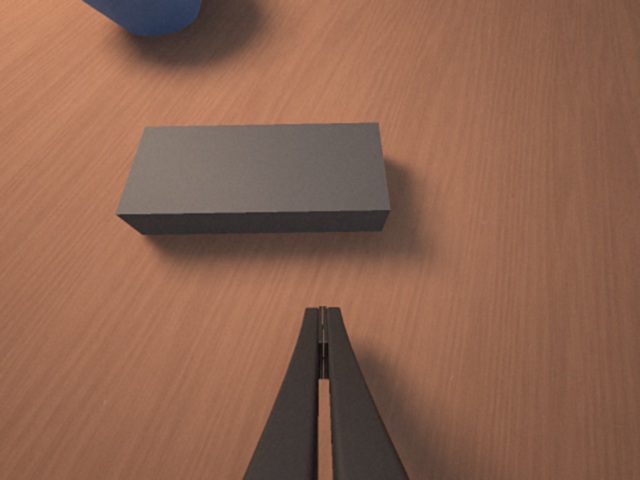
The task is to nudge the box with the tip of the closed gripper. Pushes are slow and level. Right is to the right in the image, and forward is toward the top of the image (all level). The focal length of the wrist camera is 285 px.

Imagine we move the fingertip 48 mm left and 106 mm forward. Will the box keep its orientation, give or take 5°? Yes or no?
Yes

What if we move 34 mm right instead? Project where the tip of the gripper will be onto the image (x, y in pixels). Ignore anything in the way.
(395, 321)

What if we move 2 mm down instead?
(322, 322)

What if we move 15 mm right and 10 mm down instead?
(351, 324)

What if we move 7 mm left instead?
(308, 321)
